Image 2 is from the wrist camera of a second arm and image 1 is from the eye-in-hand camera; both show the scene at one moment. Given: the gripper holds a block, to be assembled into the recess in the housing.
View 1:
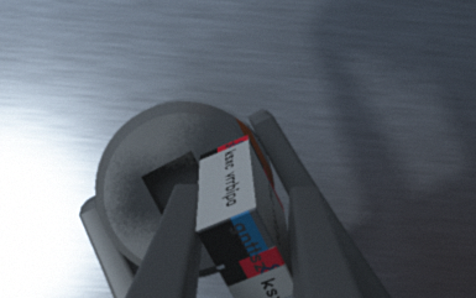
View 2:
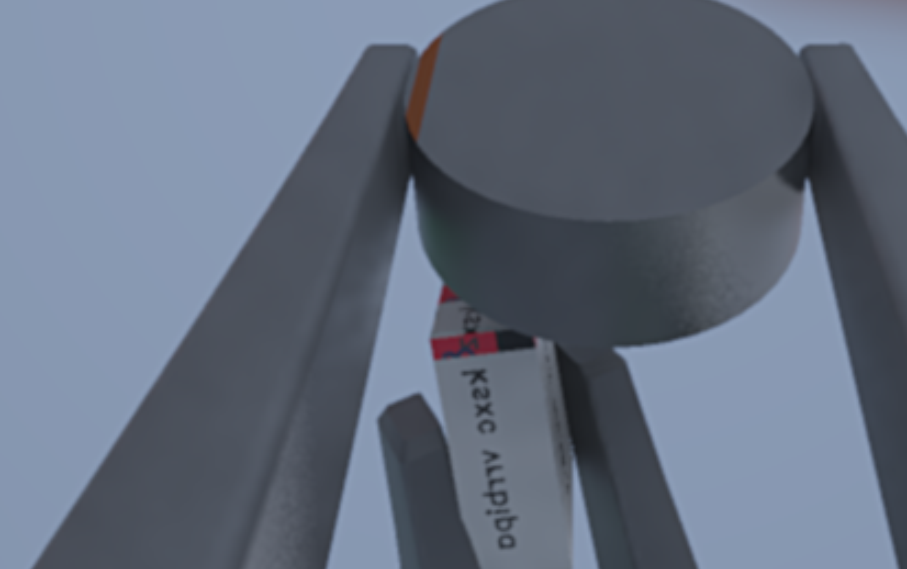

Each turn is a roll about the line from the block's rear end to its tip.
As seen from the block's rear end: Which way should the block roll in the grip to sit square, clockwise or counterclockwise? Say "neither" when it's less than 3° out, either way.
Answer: Clockwise
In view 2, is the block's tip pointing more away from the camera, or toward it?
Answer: Toward
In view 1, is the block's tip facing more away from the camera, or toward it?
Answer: Away
